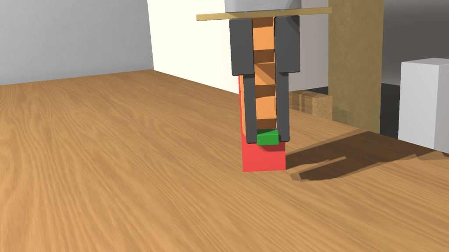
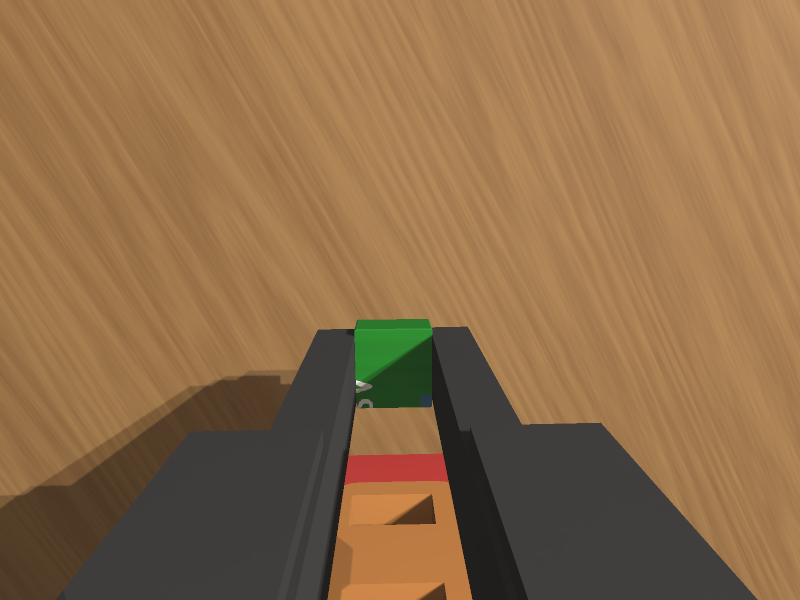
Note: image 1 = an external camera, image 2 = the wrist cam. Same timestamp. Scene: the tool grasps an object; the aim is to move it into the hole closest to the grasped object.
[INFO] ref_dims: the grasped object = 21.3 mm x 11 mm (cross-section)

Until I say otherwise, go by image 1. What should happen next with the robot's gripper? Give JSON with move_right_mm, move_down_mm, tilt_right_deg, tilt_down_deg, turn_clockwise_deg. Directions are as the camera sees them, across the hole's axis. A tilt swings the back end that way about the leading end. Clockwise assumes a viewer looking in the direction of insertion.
{"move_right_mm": 1.1, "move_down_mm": 0.1, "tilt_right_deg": 0, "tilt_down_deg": 0, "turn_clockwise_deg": 0}
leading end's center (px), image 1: (266, 133)
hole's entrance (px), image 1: (265, 125)
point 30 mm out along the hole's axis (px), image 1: (267, 132)
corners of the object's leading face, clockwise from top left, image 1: (256, 129), (276, 128), (276, 138), (256, 139)
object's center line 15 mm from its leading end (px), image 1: (267, 137)
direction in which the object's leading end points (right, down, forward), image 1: [0.02, -0.25, 0.97]
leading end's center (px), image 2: (394, 400)
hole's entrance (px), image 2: (392, 508)
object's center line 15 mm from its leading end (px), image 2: (393, 351)
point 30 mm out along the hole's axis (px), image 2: (390, 418)
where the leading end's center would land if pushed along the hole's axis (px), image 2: (395, 509)
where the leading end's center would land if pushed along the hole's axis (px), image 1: (264, 125)
